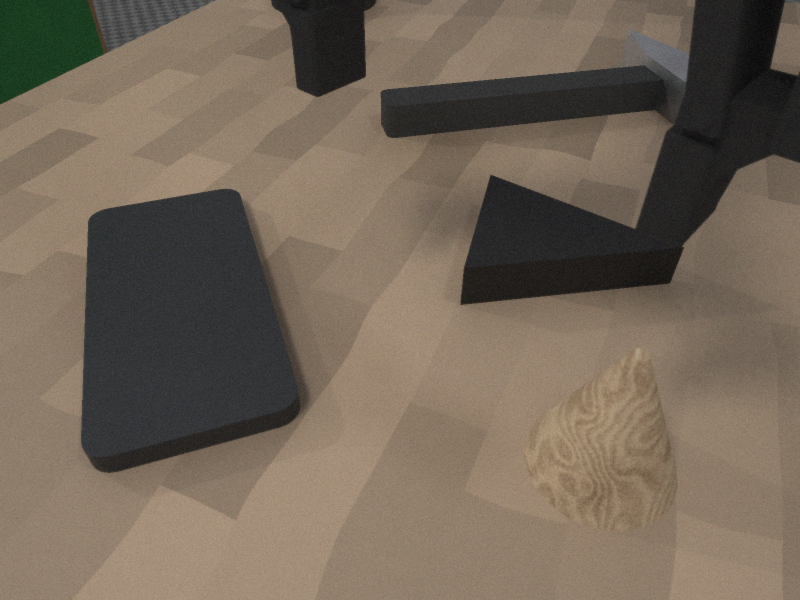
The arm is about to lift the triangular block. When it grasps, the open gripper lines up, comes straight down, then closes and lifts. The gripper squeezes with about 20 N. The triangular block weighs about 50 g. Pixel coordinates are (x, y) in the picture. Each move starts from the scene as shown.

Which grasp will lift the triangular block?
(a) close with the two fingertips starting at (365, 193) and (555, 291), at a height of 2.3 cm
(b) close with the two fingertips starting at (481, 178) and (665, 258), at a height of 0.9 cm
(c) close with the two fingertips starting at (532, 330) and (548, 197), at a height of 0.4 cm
(c)

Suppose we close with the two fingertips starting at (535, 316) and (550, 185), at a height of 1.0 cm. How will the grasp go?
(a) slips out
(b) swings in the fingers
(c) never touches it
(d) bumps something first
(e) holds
e

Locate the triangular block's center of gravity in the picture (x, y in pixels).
(540, 244)

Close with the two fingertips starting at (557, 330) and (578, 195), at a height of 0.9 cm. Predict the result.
It's held firmly, and lifts cleanly.

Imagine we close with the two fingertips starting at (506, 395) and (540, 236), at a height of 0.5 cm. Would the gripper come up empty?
Yes

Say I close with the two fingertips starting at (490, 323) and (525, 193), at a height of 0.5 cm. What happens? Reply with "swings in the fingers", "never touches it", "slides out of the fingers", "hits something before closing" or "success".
success

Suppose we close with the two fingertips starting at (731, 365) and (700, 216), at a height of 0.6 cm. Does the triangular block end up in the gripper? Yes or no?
No
